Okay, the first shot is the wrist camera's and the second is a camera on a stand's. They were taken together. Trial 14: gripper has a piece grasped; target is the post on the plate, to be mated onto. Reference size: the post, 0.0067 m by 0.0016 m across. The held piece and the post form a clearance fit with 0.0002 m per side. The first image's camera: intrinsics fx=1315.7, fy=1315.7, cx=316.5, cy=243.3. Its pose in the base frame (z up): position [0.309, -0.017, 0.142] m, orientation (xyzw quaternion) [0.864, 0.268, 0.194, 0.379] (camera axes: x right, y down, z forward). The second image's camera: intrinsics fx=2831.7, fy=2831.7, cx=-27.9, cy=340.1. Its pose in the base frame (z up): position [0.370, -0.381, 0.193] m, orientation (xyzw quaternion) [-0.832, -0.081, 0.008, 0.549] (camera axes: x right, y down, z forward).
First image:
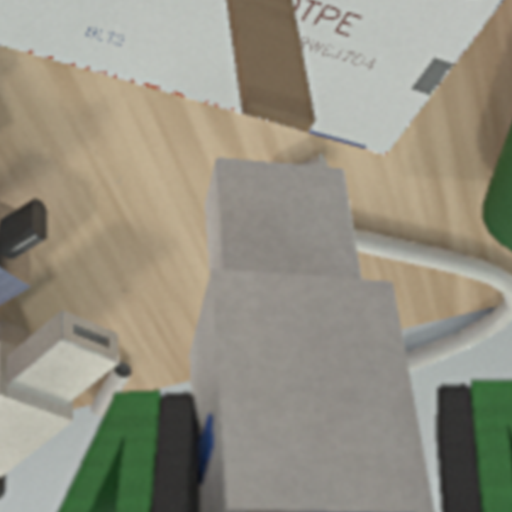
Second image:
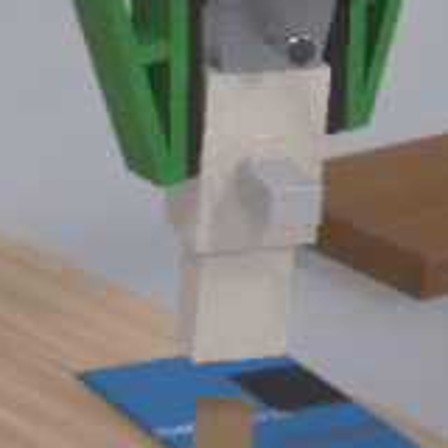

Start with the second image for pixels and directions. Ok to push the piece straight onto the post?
No. Tilt the piece's tail end 2° right, pivoting on its leading end. Roll it 15° clockwise, as seen from its tail end. Shift the piece 1.7 mm to the far side. Then push it straight on.
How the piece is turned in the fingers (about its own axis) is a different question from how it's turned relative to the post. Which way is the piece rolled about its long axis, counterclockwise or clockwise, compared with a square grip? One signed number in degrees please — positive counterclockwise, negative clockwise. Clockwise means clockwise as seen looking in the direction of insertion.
-16
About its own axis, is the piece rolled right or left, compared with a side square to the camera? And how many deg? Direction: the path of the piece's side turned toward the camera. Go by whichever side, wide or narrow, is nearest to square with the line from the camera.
23° right
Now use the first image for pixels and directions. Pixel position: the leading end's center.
(274, 185)
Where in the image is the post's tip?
(279, 120)
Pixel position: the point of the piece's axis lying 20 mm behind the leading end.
(294, 372)
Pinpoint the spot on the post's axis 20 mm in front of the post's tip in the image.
(308, 295)
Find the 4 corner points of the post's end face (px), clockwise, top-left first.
(252, 108), (310, 125), (306, 131), (248, 115)
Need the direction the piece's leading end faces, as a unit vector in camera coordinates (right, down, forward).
[-0.10, -0.75, 0.66]
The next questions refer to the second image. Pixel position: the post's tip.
(226, 397)
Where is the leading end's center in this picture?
(229, 350)
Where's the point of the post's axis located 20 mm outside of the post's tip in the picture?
(245, 238)
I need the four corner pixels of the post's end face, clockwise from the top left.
(201, 394), (251, 397), (251, 400), (201, 397)
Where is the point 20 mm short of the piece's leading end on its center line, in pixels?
(242, 187)
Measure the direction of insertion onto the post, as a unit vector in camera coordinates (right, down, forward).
[-0.07, 0.91, 0.40]
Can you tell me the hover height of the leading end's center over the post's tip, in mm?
6.7
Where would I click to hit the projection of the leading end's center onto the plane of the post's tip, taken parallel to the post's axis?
(223, 403)
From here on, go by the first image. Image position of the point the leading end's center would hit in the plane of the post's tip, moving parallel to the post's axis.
(265, 131)
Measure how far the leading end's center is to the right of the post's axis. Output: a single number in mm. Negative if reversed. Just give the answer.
-1.4
